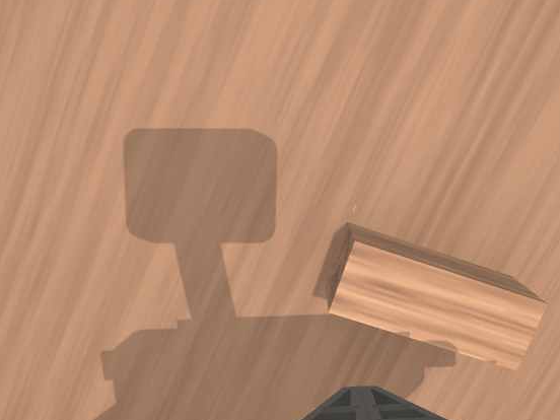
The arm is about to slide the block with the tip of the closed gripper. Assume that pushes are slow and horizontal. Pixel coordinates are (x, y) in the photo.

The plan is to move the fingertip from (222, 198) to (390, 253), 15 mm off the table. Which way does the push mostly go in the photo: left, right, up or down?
right

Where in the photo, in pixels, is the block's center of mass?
(427, 292)

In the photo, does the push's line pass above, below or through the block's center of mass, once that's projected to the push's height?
Above it

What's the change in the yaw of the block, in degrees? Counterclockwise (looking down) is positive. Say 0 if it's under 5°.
-11
